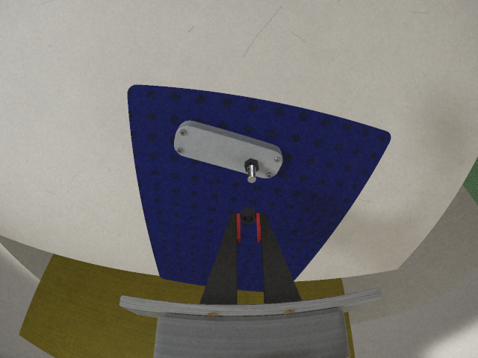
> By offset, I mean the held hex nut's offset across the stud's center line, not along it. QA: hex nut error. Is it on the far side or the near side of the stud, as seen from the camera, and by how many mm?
Far side, 8.7 mm
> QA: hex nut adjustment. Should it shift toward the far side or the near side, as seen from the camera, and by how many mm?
Near side, 8.7 mm
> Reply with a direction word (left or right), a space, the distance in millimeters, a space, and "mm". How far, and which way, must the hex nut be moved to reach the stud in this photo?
right 1.9 mm
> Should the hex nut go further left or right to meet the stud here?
right
